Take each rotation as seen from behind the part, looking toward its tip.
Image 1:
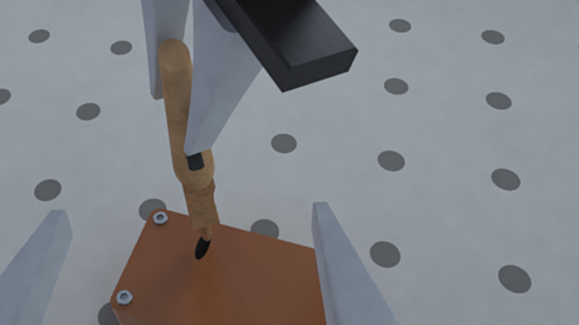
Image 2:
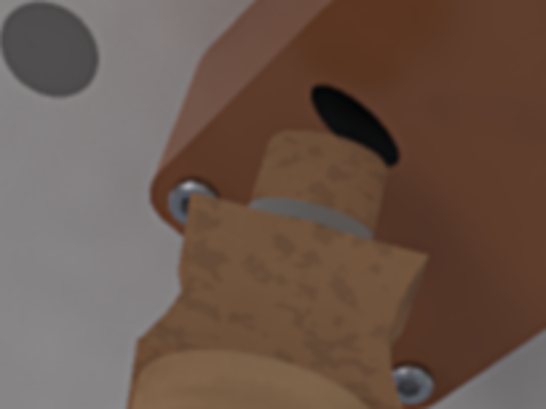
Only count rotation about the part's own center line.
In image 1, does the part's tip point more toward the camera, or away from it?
Away
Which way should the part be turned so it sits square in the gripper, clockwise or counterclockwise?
Counterclockwise
